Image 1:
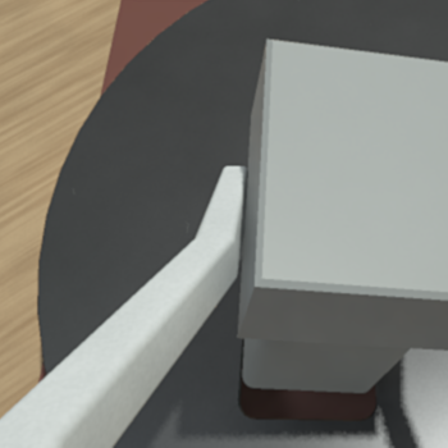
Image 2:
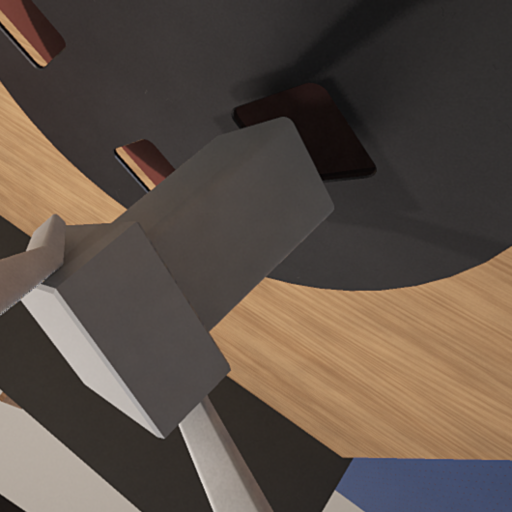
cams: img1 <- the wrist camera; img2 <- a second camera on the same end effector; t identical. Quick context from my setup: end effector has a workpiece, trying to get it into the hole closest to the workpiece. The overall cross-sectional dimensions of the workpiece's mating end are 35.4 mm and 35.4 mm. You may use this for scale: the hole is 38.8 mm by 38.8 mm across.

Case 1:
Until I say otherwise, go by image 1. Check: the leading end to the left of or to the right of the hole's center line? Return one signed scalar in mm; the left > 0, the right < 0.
-0.2

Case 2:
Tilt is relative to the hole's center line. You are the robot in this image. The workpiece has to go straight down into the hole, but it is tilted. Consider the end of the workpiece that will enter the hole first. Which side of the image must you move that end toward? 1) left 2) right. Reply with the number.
2

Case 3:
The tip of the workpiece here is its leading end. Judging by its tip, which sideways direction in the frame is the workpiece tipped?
Left

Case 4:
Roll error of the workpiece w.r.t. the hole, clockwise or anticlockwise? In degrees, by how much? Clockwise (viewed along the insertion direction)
anticlockwise, 0.8°

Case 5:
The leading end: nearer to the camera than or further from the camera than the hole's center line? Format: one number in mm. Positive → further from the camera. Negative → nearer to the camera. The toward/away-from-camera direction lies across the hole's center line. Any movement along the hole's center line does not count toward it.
2.4

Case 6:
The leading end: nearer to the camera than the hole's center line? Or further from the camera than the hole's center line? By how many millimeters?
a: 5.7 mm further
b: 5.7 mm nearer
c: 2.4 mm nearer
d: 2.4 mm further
d
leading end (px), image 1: (308, 325)
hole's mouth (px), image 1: (309, 349)
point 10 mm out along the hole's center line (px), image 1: (308, 338)
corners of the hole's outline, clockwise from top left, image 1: (247, 285), (373, 287), (376, 419), (238, 417)
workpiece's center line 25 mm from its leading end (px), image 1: (326, 293)
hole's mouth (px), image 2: (298, 141)
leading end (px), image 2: (270, 172)
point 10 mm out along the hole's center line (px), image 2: (283, 161)
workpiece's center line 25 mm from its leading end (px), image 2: (222, 215)
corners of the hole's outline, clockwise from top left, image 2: (227, 111), (318, 80), (380, 175), (284, 186)
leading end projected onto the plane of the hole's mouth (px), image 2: (293, 142)
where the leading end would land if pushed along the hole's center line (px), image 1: (309, 341)
